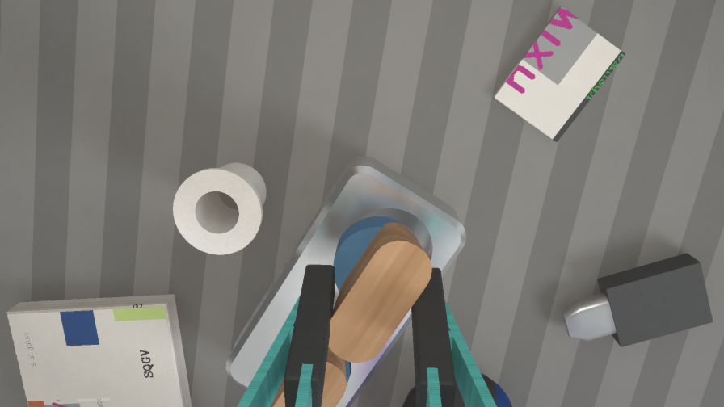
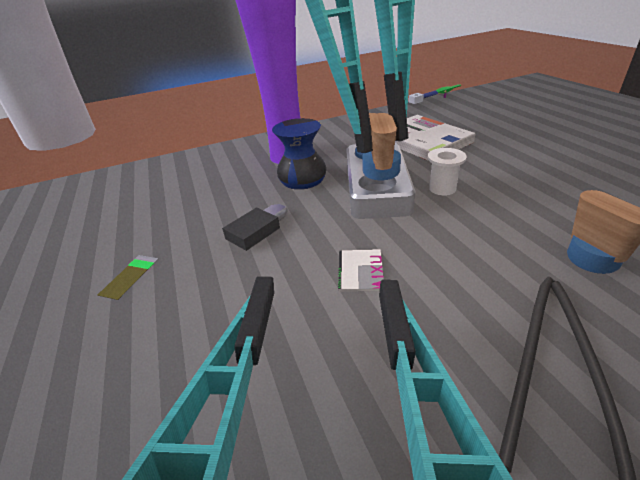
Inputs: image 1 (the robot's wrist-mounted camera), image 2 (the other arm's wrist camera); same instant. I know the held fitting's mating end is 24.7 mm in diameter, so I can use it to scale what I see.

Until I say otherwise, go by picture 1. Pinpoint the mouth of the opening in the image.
[389, 249]
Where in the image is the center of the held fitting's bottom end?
[378, 256]
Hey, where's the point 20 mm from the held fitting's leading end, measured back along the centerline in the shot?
[378, 282]
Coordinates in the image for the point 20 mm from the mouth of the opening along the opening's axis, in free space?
[390, 273]
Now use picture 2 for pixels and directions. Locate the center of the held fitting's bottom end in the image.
[381, 171]
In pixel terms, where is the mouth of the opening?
[377, 181]
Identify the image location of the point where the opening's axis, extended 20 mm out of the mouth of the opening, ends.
[377, 154]
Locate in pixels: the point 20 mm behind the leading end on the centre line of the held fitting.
[381, 143]
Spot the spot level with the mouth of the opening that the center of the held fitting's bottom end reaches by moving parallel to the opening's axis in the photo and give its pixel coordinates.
[381, 180]
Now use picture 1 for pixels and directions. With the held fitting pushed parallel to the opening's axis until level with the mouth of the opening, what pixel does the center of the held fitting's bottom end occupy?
[378, 248]
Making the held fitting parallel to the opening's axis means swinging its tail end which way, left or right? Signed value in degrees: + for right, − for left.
0
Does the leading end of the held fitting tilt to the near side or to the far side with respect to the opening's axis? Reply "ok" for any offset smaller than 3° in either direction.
ok
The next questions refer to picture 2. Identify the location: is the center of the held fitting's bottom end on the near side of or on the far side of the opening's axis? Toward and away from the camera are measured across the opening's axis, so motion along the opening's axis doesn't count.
far side
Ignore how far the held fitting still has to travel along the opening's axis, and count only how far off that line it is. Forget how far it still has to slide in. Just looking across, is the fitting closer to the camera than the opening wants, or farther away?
farther away
